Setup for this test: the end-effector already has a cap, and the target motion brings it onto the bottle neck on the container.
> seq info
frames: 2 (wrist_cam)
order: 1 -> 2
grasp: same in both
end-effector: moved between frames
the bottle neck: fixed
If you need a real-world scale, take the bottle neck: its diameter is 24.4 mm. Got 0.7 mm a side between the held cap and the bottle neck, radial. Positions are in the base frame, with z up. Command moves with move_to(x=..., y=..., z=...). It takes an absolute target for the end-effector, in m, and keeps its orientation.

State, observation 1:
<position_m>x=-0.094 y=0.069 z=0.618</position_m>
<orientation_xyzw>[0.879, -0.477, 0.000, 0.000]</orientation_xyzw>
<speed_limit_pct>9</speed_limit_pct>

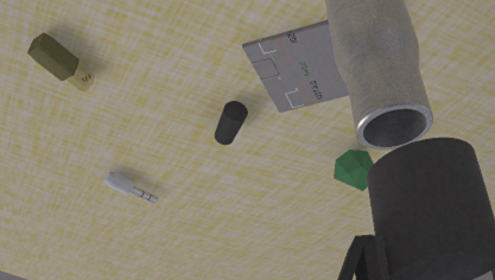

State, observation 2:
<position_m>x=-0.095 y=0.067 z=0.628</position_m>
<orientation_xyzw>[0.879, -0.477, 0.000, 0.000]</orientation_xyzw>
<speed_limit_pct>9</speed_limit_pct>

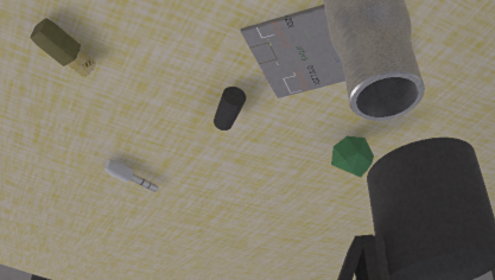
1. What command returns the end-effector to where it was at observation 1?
move_to(x=-0.094, y=0.069, z=0.618)
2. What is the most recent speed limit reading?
9%
